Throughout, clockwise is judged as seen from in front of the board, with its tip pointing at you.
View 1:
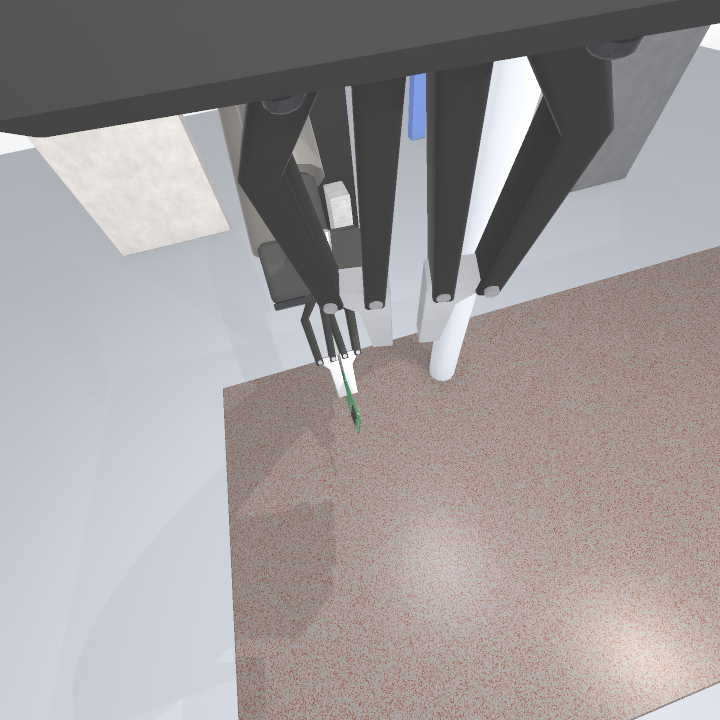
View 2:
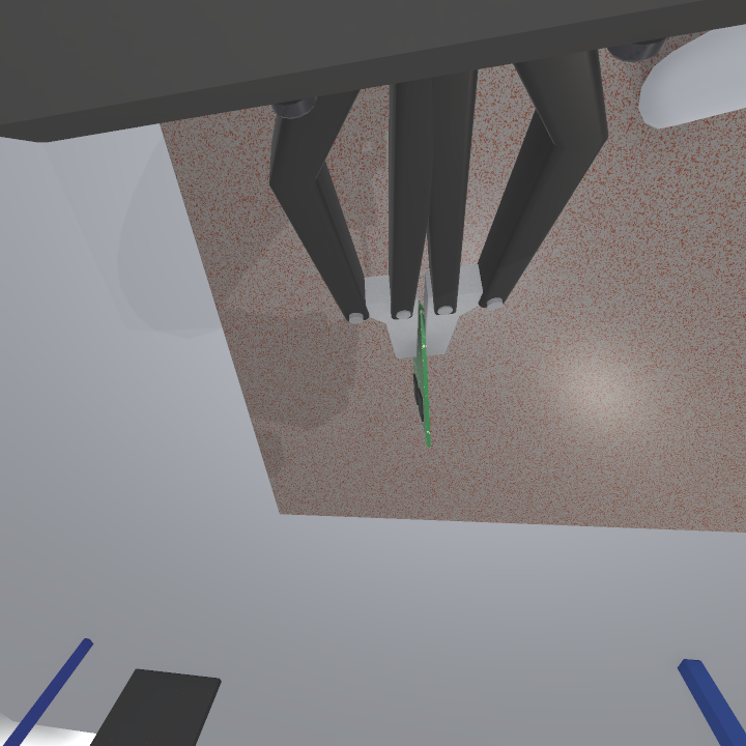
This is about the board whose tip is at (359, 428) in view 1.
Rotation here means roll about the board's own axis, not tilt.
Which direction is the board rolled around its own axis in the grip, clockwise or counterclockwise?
clockwise
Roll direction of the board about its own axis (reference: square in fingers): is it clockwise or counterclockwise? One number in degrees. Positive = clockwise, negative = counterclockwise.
+5
